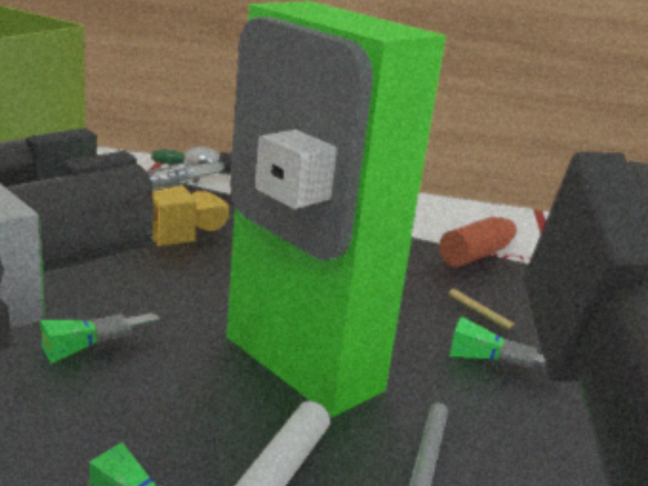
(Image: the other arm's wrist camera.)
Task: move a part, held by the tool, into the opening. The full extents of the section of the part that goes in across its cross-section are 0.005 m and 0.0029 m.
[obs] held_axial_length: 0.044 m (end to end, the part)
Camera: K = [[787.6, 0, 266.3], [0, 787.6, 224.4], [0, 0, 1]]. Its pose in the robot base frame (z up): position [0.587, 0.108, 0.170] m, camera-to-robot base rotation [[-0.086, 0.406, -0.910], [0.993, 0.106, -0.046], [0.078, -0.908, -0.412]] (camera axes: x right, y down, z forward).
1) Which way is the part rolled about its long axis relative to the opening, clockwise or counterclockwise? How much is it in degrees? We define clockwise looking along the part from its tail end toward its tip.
Can't tell exactly from this view: probably between 5.0° counterclockwise and 47.0° counterclockwise. I'd look again from closer, or from another side.

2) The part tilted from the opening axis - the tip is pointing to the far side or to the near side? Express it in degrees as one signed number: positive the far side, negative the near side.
0.0

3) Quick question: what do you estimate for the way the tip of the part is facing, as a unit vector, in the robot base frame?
[-0.71, 0.71, 0.00]

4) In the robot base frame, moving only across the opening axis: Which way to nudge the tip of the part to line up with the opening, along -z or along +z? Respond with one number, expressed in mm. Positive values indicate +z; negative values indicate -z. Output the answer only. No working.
-5.5

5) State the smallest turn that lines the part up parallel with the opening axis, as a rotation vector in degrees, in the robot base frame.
[0, 0, 0]

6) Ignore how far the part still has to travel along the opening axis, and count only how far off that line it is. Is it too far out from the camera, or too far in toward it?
Too far in toward the camera, 2.4 mm.

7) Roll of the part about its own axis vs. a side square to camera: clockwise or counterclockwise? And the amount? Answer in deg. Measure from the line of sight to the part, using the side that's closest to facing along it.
Hard to tell from this view: probably between 9.0° clockwise and 33.0° counterclockwise. A closer look or another angle would help.

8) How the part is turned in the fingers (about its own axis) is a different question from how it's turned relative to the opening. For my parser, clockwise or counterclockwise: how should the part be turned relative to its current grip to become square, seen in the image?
clockwise

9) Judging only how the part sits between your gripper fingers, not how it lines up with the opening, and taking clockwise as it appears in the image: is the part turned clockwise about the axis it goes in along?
No

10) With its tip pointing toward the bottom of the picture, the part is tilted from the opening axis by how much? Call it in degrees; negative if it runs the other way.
0.0

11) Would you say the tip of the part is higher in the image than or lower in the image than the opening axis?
higher

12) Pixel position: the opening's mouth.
[277, 172]

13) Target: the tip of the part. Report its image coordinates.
[220, 166]

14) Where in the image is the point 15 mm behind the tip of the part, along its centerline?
[176, 176]

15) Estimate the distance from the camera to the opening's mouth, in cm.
23.6 cm

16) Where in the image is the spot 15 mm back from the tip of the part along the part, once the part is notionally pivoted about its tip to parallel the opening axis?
[176, 176]

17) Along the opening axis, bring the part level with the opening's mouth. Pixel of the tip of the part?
[278, 154]
